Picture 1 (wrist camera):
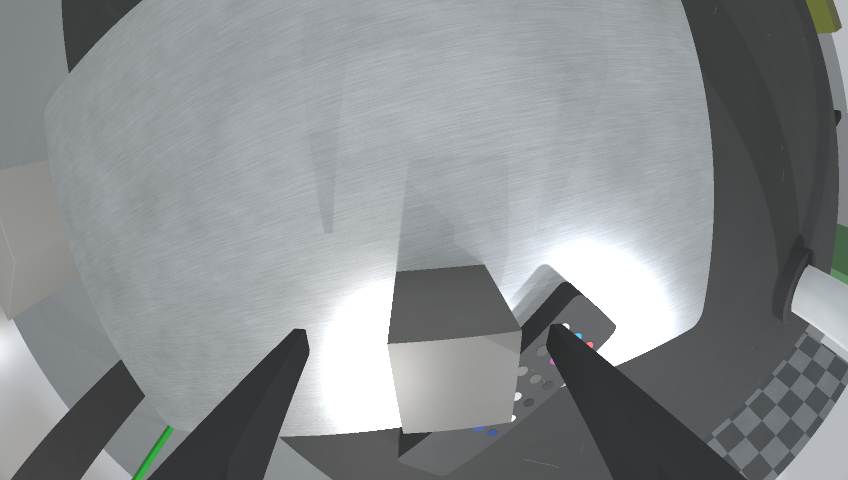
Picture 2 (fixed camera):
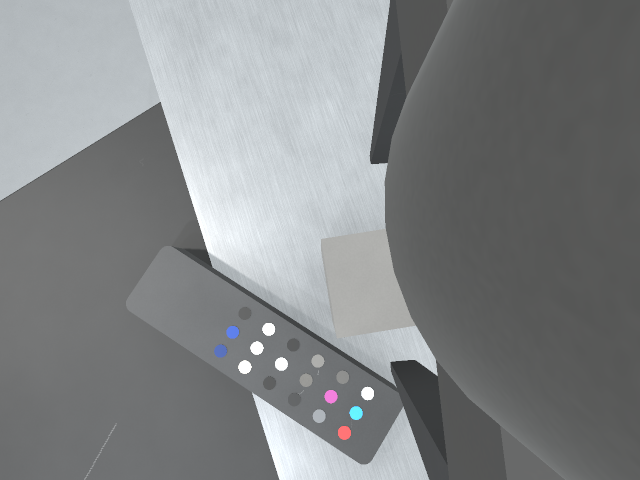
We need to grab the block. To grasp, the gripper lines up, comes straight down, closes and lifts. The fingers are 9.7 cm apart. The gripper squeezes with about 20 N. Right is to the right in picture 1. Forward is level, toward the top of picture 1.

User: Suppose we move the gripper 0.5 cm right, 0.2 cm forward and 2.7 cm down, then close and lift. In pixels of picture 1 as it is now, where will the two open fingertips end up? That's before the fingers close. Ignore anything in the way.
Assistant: (332, 304) and (536, 300)

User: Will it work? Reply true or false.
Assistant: true
